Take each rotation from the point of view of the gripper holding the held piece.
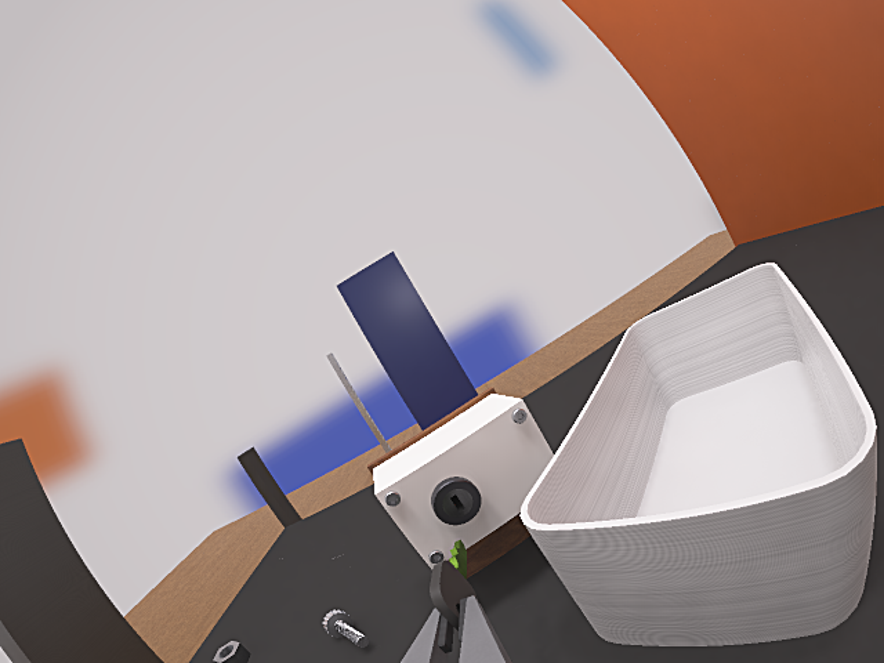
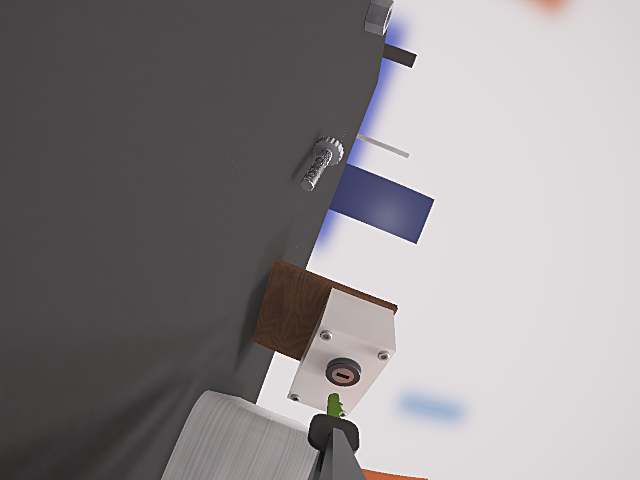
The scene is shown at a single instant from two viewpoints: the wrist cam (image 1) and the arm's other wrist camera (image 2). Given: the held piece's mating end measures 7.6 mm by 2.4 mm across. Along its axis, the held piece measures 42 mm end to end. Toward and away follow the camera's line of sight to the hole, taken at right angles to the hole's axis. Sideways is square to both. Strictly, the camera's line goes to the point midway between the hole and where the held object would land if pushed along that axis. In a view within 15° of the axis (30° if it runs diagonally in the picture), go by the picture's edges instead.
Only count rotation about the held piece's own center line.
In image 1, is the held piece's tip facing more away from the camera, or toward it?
away

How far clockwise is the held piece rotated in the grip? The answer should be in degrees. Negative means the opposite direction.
-6

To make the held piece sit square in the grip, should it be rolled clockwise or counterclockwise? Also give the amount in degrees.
6 deg clockwise

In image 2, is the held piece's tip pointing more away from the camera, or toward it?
away
